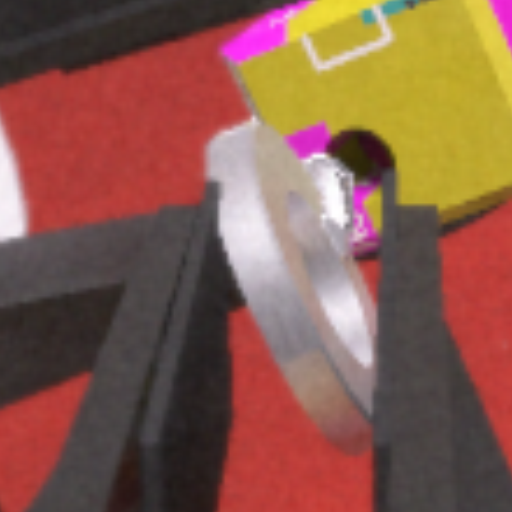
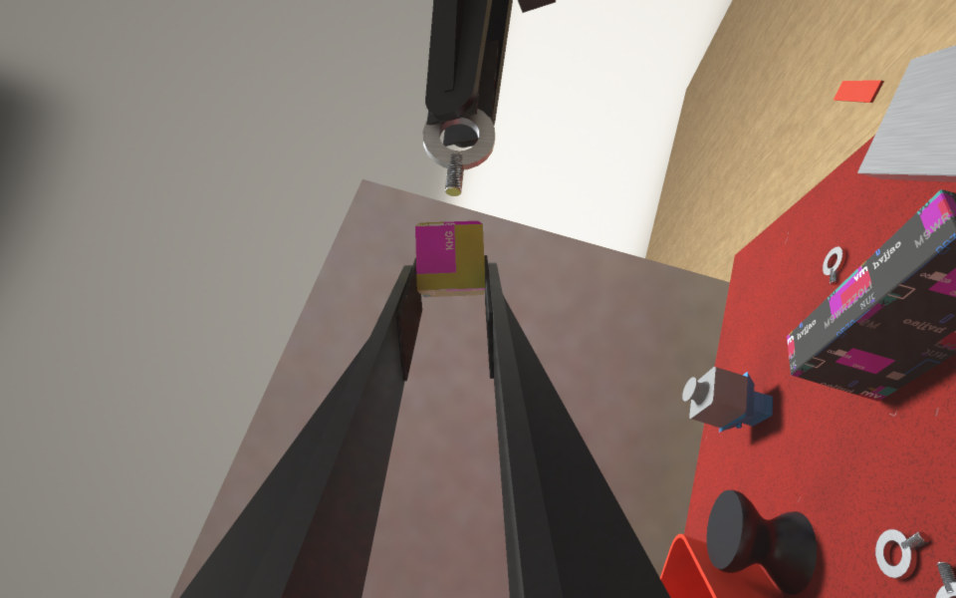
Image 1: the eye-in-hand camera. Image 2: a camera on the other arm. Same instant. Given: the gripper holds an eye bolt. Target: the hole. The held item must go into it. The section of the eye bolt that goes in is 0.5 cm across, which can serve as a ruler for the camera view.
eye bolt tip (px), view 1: x=320, y=187
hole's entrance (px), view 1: x=359, y=165
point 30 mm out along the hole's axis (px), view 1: x=216, y=308
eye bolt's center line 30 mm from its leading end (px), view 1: x=300, y=354
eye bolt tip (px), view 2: x=453, y=192
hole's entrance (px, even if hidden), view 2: x=458, y=226
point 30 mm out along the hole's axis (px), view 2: x=455, y=124
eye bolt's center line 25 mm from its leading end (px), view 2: x=461, y=121
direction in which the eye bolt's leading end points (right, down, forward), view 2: [-0.08, 0.94, -0.33]
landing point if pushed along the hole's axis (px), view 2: x=454, y=227
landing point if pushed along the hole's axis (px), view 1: x=364, y=145
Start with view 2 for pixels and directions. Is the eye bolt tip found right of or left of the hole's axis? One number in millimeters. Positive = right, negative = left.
-1
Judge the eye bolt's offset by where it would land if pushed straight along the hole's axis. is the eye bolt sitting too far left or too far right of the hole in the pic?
too far left
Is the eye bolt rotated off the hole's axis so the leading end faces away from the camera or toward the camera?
toward
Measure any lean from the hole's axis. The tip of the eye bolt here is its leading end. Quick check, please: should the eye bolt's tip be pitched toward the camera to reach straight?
No
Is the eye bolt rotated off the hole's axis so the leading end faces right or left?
left
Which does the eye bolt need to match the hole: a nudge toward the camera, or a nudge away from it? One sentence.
It needs a nudge toward the camera.
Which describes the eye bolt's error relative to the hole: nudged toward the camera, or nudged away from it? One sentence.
It's nudged away from the camera.
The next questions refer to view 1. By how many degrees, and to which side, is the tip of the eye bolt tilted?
16° to the left
